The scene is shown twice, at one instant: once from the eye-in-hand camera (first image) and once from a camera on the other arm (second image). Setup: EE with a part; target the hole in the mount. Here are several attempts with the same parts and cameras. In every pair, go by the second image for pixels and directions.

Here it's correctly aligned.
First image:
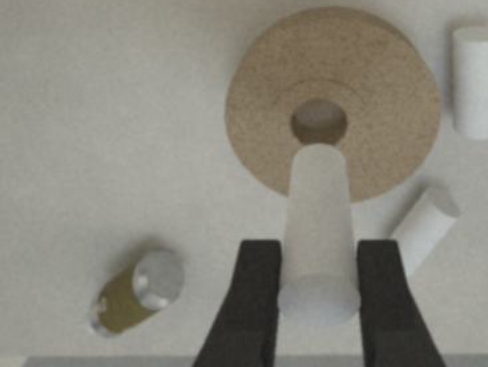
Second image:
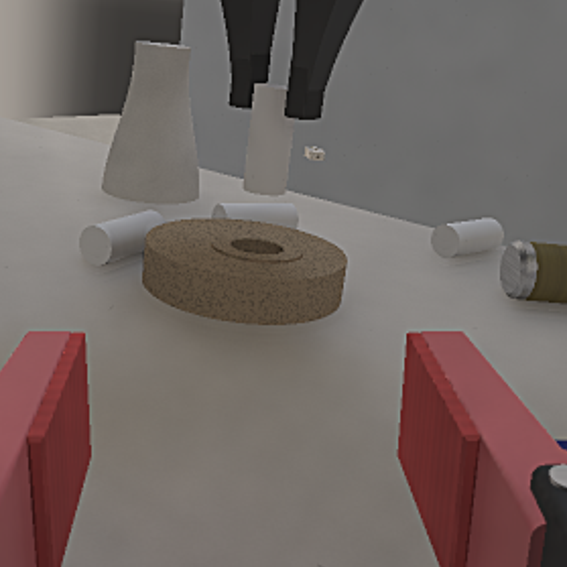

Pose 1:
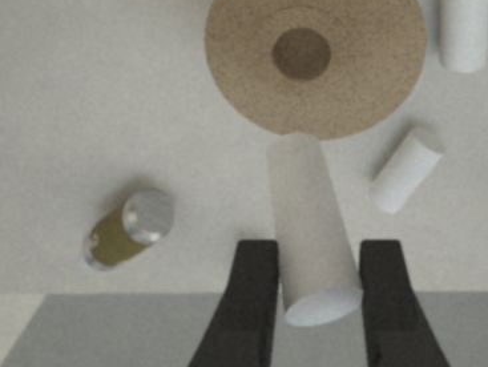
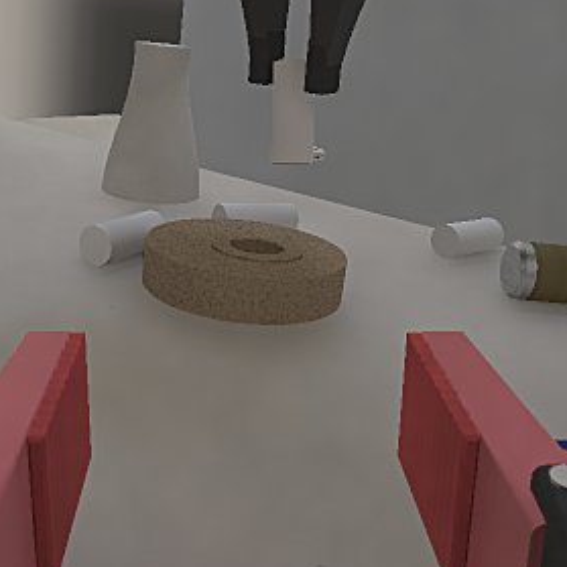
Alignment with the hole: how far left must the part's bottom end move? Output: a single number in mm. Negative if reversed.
9
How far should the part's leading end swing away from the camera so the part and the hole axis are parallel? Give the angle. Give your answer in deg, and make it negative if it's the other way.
14
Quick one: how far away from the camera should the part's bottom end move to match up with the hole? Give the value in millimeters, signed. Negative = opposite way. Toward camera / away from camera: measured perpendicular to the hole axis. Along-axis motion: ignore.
-12
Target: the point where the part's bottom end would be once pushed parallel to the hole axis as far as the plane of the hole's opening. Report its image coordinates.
(282,240)
